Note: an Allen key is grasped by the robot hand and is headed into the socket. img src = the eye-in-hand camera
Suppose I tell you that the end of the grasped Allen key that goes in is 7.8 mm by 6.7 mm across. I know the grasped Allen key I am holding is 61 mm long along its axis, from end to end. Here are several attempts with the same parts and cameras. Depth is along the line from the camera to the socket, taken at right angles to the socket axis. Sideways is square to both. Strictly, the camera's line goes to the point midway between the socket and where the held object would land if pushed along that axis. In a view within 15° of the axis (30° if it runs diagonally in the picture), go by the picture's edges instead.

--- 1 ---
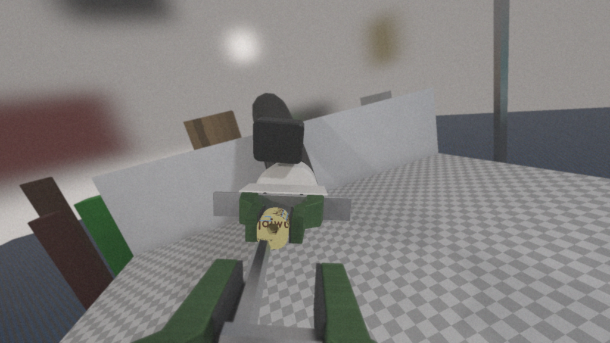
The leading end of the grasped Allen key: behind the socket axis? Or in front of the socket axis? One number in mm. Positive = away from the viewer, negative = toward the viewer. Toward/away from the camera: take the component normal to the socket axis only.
-2.0
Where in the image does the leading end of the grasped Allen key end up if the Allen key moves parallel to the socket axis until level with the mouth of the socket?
[271, 225]
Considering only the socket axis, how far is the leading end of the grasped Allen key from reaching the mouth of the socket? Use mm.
27.6 mm

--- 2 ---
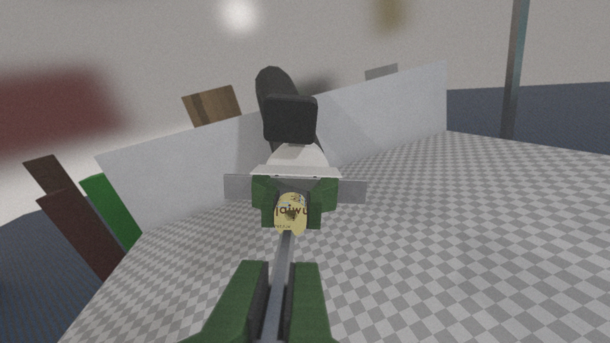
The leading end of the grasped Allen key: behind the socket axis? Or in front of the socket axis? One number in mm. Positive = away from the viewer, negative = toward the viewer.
0.0
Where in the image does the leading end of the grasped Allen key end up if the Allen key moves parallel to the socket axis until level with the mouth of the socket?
[290, 215]
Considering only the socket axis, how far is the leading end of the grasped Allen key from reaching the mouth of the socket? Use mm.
23.0 mm

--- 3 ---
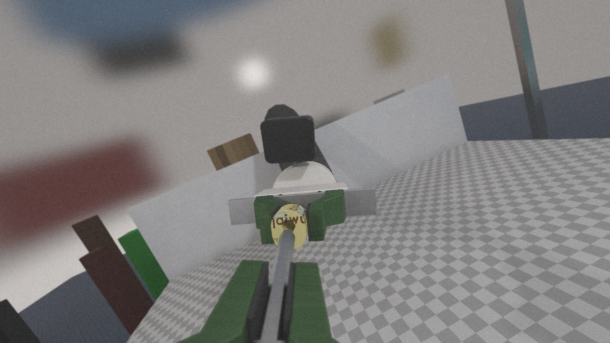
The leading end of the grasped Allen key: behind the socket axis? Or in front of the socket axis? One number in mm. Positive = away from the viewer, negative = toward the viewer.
-1.0
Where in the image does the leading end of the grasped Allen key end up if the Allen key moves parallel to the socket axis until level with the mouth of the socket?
[292, 226]
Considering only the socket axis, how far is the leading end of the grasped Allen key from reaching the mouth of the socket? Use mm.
14.5 mm

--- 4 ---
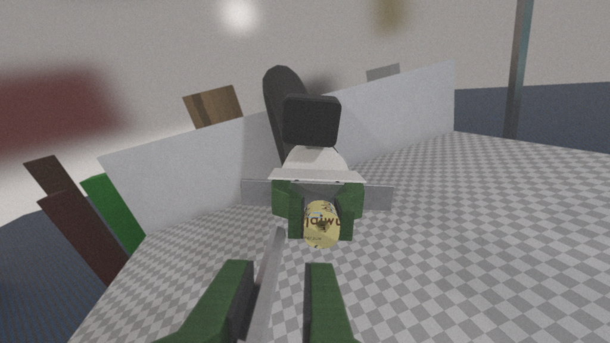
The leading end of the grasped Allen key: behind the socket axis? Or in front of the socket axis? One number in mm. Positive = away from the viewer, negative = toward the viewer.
-1.9
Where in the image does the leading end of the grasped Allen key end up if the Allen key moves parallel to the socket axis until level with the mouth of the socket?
[281, 221]
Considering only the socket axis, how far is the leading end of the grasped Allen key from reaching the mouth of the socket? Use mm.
11.4 mm

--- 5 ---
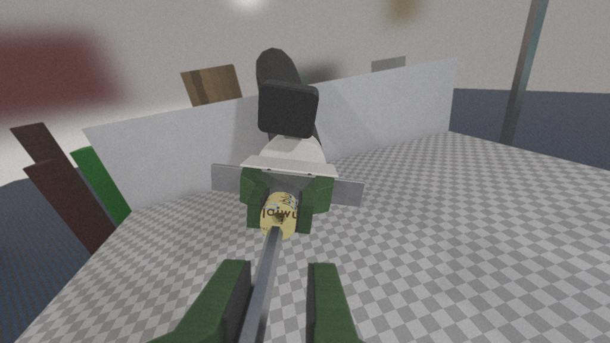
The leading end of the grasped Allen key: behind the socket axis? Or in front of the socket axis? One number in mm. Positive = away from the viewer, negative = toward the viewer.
0.3
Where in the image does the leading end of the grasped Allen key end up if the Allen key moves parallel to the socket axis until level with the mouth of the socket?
[278, 218]
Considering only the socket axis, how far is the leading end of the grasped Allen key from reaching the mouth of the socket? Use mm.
12.6 mm

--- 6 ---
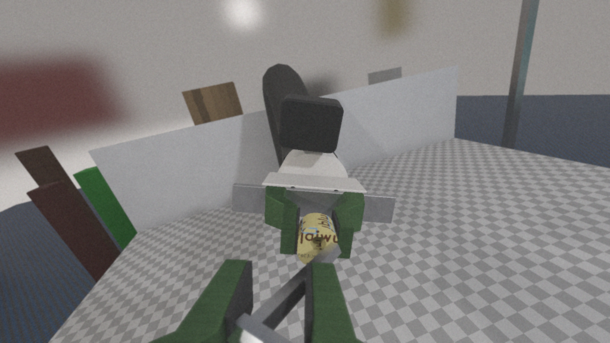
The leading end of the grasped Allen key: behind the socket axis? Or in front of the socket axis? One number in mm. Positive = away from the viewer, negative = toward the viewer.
2.0
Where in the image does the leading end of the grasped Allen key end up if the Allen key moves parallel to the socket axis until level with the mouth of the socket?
[333, 244]
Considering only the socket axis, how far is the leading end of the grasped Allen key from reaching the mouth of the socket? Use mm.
4.0 mm

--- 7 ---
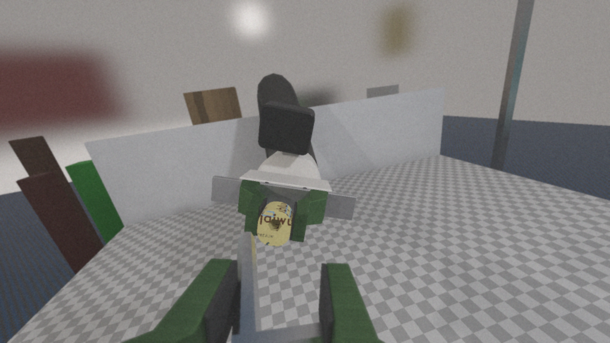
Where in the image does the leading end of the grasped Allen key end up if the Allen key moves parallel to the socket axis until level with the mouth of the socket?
[256, 219]
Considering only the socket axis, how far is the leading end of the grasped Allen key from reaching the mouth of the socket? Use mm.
21.3 mm
